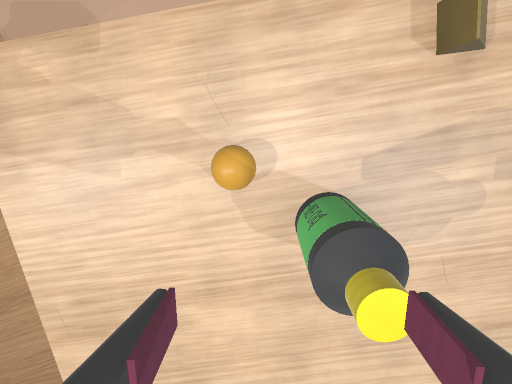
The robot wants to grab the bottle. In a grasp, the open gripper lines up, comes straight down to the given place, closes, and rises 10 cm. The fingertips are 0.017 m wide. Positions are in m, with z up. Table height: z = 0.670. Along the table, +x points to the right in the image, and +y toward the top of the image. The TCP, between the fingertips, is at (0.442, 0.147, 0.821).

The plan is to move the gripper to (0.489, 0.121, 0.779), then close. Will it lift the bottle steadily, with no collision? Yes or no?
Yes

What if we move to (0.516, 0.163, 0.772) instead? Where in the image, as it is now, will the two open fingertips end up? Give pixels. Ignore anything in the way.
(340, 225) and (508, 226)

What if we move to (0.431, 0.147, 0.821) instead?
(147, 305) and (375, 309)

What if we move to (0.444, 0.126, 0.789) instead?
(201, 305) and (374, 307)

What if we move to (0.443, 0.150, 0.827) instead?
(172, 308) and (417, 312)

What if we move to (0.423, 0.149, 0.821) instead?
(127, 301) and (355, 304)

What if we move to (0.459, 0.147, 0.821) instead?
(219, 307) and (451, 310)
